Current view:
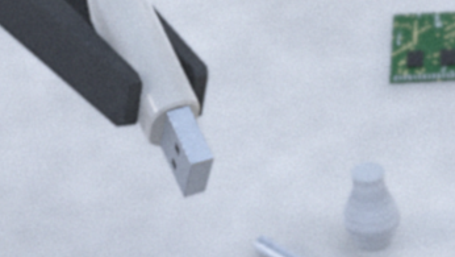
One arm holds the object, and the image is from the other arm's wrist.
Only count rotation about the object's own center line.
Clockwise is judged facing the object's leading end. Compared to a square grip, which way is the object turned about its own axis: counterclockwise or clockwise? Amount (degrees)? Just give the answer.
Counterclockwise, 14 degrees

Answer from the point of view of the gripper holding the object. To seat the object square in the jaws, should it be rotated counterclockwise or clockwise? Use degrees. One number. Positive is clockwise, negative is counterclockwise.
-14
